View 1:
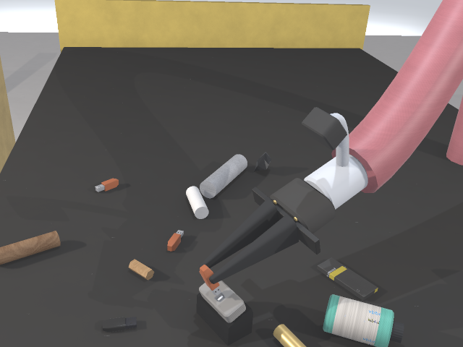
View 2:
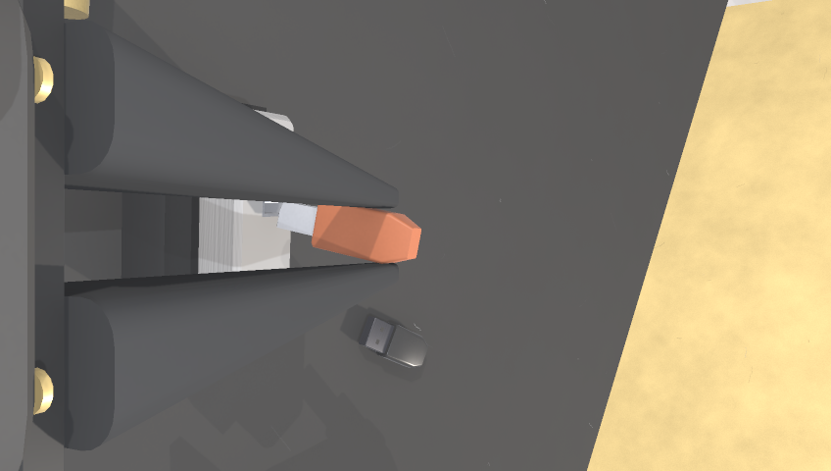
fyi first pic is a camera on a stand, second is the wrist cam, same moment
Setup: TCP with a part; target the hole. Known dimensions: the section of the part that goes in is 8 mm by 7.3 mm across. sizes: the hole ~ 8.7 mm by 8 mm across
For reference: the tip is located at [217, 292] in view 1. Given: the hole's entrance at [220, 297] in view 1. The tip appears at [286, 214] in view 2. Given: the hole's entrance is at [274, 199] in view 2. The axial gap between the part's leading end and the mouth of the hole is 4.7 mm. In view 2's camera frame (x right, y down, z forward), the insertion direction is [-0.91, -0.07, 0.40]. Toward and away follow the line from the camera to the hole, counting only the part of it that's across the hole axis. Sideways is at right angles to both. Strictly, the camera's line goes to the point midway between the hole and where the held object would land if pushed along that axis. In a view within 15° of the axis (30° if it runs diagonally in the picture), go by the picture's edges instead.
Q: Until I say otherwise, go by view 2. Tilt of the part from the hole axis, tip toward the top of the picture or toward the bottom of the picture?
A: up
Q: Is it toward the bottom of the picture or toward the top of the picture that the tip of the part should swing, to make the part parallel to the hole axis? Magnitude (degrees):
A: 7.4° down
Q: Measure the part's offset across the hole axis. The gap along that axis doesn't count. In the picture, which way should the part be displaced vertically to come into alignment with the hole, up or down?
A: Up
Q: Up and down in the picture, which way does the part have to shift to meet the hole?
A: Up
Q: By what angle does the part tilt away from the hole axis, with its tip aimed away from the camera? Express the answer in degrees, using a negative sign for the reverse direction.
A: -1.5
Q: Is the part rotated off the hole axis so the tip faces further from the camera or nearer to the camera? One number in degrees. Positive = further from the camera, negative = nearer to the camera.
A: -1.5
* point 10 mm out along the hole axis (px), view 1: [217, 292]
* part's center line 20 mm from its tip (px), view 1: [210, 280]
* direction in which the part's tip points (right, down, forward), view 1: [0.33, 0.77, 0.55]
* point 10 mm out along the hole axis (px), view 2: [304, 201]
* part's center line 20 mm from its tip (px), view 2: [349, 228]
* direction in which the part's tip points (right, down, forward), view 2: [-0.91, -0.20, 0.37]
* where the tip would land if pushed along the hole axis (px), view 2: [272, 213]
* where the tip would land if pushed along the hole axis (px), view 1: [218, 295]
